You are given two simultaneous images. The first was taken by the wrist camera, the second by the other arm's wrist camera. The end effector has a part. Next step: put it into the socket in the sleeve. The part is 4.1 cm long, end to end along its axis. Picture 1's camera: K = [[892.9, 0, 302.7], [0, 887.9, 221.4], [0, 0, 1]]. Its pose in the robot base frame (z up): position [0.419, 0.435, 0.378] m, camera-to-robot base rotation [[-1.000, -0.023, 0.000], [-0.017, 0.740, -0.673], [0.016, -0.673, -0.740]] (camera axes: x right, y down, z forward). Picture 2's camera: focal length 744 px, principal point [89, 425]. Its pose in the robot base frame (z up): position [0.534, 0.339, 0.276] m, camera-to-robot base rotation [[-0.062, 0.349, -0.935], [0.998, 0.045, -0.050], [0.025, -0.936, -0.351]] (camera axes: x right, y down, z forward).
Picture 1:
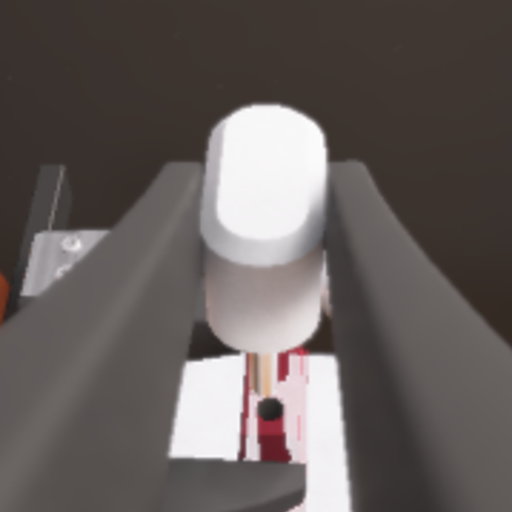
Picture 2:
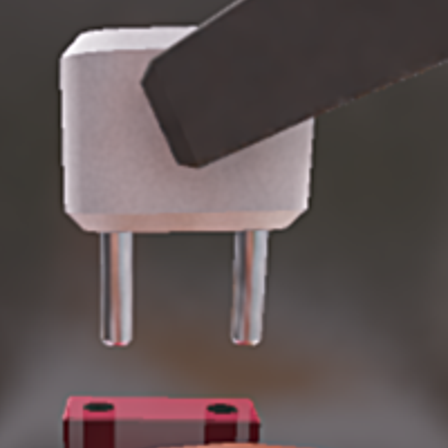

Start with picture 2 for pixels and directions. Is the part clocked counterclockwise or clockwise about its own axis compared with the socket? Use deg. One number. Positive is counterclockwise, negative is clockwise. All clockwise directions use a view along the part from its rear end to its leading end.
1

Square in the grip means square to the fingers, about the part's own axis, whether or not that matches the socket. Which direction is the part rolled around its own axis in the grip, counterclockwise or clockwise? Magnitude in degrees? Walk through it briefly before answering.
Across its leading end, its midline runs from [103, 342] to [260, 341]
Square in the fingers, that would run from [103, 342] to [259, 340]
So it's rolled about 1° clockwise
Final answer: 1 degree clockwise

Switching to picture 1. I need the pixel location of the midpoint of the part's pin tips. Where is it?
[265, 341]

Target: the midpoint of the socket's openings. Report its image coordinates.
[272, 364]

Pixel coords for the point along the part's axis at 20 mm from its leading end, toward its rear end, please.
[265, 265]

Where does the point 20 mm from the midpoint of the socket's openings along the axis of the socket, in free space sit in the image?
[270, 295]

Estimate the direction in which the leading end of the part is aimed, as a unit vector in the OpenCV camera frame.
[-0.03, 0.70, 0.71]

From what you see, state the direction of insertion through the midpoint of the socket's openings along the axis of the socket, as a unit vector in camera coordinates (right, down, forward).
[-0.01, 0.70, 0.72]

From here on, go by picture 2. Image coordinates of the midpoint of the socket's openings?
[160, 407]

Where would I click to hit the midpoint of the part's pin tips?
[181, 341]

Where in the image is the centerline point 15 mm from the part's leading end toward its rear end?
[183, 238]

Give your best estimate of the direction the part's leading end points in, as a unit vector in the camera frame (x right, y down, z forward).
[0.02, 0.94, 0.34]

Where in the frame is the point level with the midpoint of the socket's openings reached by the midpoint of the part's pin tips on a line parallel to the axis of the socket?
[178, 410]

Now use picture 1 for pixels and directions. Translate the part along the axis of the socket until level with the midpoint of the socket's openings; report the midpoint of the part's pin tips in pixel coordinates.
[267, 377]

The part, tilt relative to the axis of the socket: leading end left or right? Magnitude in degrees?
1 degree left
